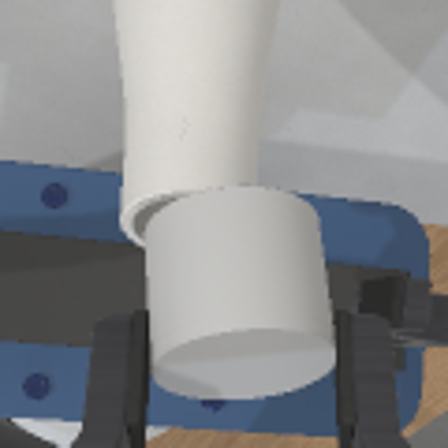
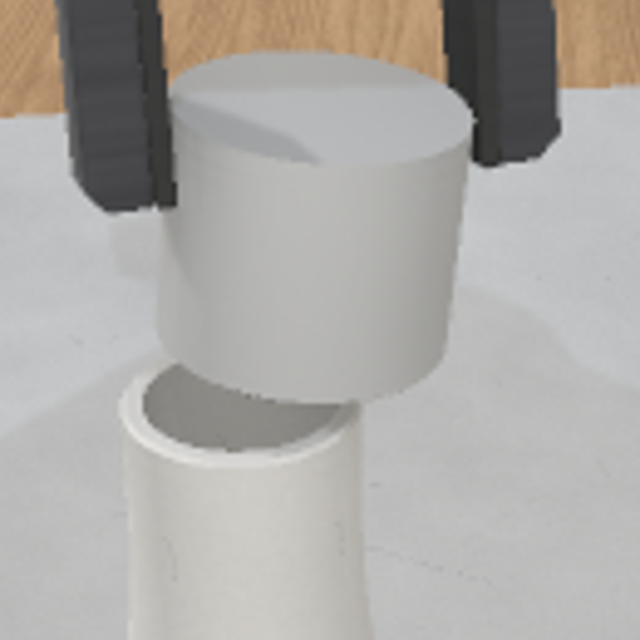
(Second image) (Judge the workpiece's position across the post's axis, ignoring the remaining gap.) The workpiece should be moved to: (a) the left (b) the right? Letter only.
a
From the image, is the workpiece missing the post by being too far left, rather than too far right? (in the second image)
No
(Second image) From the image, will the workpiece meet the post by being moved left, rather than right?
Yes
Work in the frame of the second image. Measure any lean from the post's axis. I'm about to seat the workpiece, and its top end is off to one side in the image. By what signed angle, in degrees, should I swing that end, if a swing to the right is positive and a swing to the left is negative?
-6°
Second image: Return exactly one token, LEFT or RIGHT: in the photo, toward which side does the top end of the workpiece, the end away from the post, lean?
RIGHT
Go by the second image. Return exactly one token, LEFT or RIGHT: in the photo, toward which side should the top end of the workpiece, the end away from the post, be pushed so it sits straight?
LEFT
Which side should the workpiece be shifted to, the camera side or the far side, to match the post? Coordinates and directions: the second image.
The camera side, 5.4 mm.
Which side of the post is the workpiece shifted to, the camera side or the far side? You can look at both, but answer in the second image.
The far side, 5.4 mm.
